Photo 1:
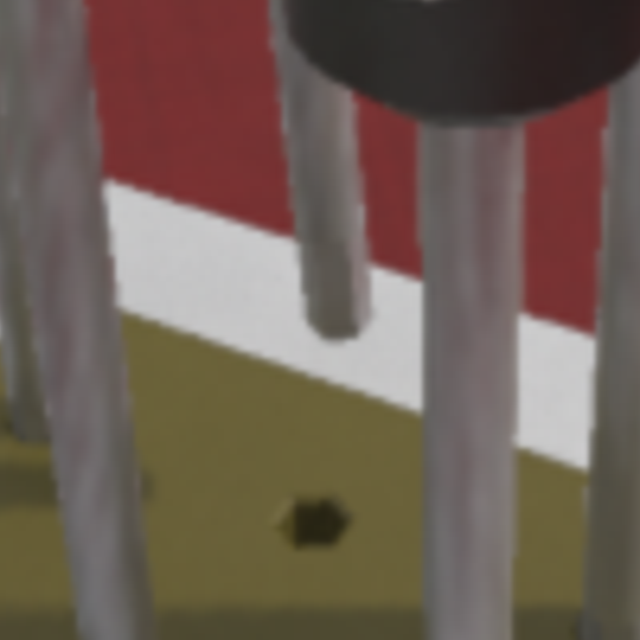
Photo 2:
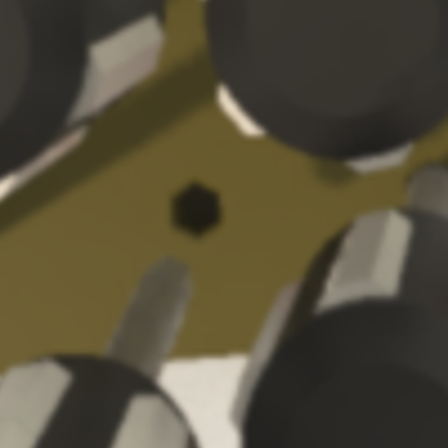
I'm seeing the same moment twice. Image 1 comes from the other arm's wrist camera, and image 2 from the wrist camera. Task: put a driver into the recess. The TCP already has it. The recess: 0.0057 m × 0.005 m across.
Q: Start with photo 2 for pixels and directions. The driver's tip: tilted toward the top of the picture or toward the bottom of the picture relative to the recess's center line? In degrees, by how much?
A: 0.4° down
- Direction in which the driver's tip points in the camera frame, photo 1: [0.07, 0.82, 0.57]
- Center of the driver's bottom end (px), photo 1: (340, 324)
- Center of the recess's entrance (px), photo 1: (312, 519)
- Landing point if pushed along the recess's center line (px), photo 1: (346, 489)
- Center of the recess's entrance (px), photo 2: (197, 209)

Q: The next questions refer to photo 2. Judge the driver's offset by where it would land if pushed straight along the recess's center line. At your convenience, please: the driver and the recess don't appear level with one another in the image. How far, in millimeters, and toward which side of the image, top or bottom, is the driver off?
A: Toward the bottom, 4 mm
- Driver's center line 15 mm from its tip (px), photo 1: (323, 168)
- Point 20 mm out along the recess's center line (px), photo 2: (172, 240)
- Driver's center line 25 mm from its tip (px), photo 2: (146, 330)
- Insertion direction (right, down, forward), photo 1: [0.02, 0.81, 0.59]

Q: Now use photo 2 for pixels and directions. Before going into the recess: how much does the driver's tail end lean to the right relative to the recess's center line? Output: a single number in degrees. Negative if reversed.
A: +3.3

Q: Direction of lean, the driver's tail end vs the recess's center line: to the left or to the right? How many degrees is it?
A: 3.3° right
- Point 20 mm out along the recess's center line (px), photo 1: (303, 335)

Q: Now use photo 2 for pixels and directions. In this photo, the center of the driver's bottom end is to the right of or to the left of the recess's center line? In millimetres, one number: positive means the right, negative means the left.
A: -1
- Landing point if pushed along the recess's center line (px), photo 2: (192, 250)
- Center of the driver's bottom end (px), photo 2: (169, 281)

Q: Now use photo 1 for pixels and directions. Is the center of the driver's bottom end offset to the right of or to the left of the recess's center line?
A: Right
